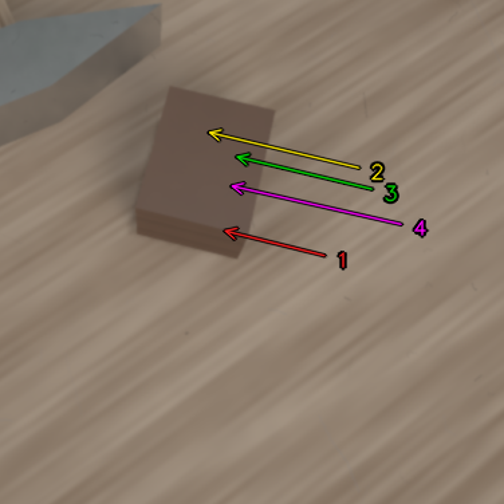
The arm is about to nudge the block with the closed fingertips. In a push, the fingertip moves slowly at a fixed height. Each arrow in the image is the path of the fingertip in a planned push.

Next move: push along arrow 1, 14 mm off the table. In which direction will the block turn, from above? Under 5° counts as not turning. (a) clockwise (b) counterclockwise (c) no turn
a
